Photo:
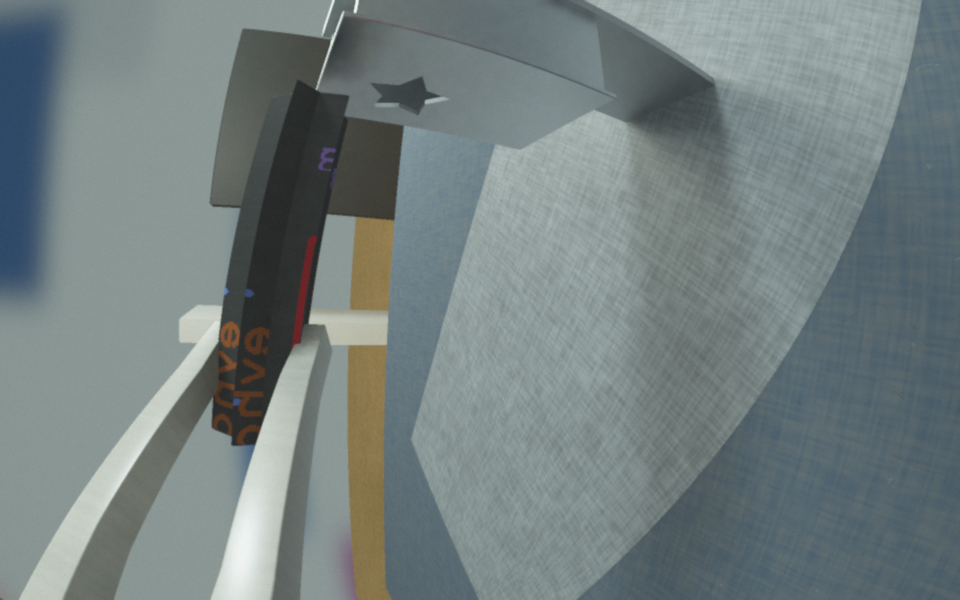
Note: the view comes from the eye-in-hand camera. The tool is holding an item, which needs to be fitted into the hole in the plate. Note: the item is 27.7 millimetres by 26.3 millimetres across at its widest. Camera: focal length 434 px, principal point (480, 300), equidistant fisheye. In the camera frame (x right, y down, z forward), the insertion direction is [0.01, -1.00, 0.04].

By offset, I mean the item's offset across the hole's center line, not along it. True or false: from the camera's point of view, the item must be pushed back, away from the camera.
True
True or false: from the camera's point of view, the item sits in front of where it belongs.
True
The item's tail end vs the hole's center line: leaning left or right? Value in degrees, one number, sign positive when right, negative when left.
-7
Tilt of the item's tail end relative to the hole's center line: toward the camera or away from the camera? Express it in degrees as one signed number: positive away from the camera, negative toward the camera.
-1
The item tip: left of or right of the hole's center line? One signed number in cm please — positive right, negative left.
-3.07
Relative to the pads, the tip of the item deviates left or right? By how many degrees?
Right, 6°
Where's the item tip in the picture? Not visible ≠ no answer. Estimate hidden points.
(314, 101)
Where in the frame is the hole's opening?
(406, 96)
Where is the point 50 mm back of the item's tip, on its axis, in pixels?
(278, 251)
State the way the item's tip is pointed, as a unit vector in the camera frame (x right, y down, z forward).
[0.12, -0.99, 0.10]
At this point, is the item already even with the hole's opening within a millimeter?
No
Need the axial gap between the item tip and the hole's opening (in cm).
0.76 cm
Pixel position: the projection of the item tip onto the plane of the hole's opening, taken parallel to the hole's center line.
(317, 81)
